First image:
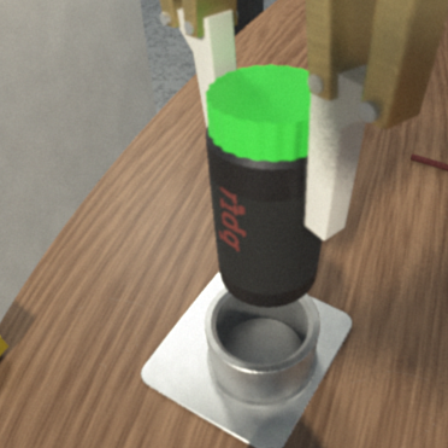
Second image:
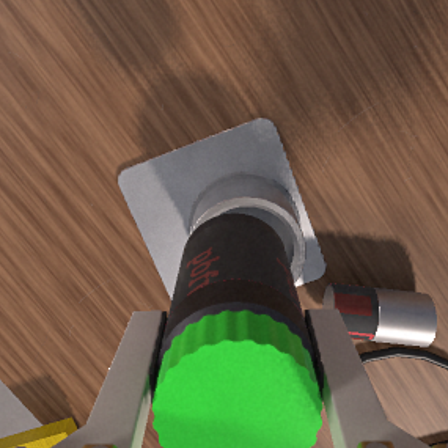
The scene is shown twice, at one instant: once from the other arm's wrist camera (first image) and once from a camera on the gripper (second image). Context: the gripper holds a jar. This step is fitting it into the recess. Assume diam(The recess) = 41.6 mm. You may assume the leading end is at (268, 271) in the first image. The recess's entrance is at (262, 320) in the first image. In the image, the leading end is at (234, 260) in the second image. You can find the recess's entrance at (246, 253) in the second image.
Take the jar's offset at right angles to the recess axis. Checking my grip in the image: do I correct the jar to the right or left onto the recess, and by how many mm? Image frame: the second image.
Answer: Right, 5.1 mm
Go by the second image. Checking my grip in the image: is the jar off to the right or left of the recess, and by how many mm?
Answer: Left, 5.1 mm
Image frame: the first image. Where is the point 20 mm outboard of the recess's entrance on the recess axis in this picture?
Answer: (262, 293)
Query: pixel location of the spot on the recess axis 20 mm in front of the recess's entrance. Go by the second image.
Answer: (248, 274)
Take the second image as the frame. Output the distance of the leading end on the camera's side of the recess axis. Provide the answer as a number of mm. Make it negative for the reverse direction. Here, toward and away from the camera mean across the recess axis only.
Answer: +7.7
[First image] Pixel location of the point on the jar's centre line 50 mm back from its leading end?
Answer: (270, 173)
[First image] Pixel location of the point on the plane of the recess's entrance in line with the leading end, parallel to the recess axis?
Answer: (267, 304)
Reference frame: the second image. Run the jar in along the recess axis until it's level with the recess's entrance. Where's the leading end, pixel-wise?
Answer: (233, 237)
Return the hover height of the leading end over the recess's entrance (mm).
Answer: 23.3 mm
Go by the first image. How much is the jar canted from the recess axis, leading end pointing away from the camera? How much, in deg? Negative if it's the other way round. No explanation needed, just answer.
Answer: 0
